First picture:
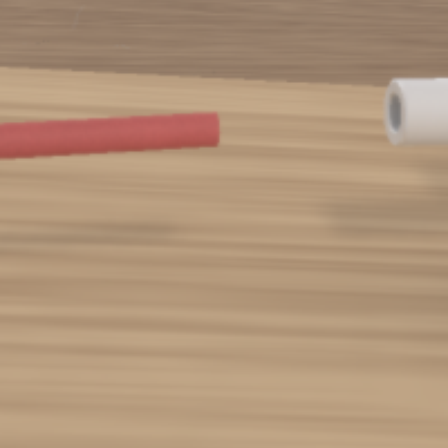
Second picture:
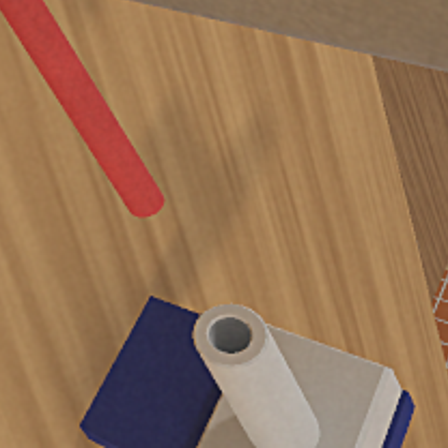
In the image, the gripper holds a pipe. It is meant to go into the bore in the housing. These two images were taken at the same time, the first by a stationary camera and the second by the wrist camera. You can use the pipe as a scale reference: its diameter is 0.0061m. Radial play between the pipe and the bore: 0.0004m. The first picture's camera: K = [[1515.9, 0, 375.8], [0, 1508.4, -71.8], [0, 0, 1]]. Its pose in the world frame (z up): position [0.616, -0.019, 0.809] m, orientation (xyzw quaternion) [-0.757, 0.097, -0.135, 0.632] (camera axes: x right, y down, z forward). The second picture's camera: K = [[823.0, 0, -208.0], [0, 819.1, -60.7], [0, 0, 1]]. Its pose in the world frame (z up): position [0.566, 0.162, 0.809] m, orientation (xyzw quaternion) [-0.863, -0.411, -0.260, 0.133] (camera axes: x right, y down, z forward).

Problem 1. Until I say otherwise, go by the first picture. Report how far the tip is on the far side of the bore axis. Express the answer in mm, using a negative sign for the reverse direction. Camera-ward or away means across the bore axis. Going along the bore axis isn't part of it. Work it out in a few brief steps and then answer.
The first picture: tip at (215, 129), bore at (394, 112)
The second picture: tip at (145, 202), bore at (229, 333)
Let g be the gap along the axis, d the offset away from the first picture's camera, and s the offset downward in the first picture
s ≈ 2.4 mm
In the first picture it looks 31.6 mm out along the axis: 0.94 g + 0.34 d = 31.6
In the second picture it looks -1.3 mm across the axis (right is positive): 0.51 d - 0.86 s = -1.3
Solving: g = 33.1 mm, d = 1.5 mm
Answer: 1.5
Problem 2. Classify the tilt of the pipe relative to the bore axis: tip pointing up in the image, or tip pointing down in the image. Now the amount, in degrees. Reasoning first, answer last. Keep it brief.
Tip at (215, 129)
30 mm back along its center line: (43, 139)
If it were straight, that would be at (43, 132)
The difference has a component of 6.4 px down in the image
At about 5.89 px/mm, that's 6.4 / 5.89 = 1.1 mm
Its rear end leans asin(1.1 / 30) = 2° that way, so its tip points up in the image
Answer: 2 deg up
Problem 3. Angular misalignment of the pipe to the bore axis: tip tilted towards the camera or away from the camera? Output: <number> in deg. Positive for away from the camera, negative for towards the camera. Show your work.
If it were straight, the pipe would be seen about 77° from end-on
It's seen about 77° from end-on
Its rear end leans 77 - 77 = 0°
Answer: 0
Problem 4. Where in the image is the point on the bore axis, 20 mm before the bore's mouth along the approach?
(289, 114)
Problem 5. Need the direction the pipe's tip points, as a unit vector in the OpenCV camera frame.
[0.94, -0.01, 0.34]
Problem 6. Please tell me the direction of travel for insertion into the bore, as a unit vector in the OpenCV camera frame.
[0.95, 0.02, 0.33]
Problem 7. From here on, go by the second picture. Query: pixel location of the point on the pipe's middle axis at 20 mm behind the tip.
(92, 118)
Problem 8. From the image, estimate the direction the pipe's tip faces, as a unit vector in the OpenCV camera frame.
[0.55, 0.77, 0.32]
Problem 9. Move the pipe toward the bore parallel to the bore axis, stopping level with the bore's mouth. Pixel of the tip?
(215, 325)
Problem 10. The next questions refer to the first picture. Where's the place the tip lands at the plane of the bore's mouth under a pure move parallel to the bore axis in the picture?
(392, 125)
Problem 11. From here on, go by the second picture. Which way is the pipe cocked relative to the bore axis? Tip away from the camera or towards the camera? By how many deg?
1 deg towards
